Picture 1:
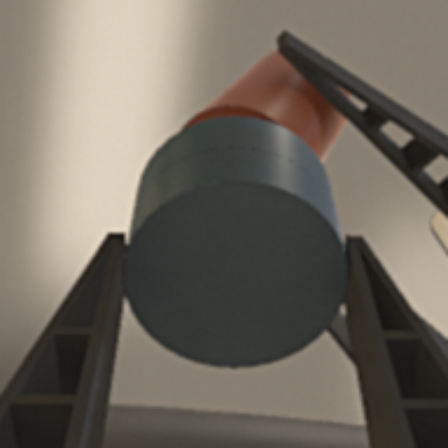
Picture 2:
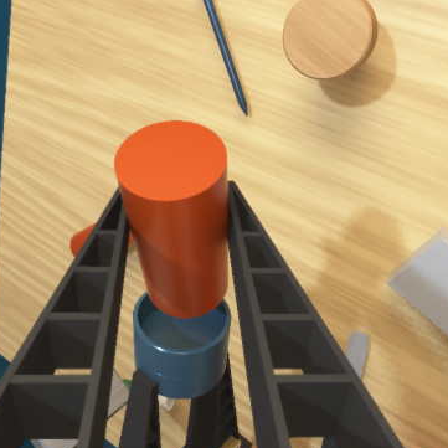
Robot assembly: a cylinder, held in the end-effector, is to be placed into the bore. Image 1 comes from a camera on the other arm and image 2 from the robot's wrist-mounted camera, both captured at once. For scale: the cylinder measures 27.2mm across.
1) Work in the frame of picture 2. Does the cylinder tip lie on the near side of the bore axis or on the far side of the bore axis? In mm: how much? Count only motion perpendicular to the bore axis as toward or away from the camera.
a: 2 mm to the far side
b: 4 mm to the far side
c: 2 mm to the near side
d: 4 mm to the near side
c
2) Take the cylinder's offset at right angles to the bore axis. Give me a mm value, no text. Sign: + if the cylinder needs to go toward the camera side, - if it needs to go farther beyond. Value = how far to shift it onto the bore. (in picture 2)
-2
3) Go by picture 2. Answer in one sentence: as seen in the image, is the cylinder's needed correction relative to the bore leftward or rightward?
Its needed correction is leftward.
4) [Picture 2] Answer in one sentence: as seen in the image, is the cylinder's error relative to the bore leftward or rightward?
Its error is rightward.
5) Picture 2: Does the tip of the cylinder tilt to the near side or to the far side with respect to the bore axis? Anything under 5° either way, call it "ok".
far side
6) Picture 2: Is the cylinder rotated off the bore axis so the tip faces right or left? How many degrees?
right, 5°
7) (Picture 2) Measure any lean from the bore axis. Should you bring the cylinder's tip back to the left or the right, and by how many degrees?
The left, 5°
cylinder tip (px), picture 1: (235, 173)
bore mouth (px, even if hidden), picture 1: (234, 206)
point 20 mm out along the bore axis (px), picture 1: (233, 157)
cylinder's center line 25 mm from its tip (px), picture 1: (266, 136)
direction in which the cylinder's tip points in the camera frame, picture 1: [-0.27, 0.40, -0.88]
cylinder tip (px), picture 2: (187, 280)
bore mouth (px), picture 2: (182, 313)
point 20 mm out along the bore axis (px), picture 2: (183, 269)
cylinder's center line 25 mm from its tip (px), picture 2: (181, 235)
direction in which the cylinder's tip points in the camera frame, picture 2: [0.07, 0.66, 0.75]
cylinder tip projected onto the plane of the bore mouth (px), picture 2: (185, 316)
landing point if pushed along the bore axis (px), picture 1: (236, 216)
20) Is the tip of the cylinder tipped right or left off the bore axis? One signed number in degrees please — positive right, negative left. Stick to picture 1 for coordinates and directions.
-16
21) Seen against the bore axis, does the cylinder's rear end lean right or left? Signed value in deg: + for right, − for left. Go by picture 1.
16
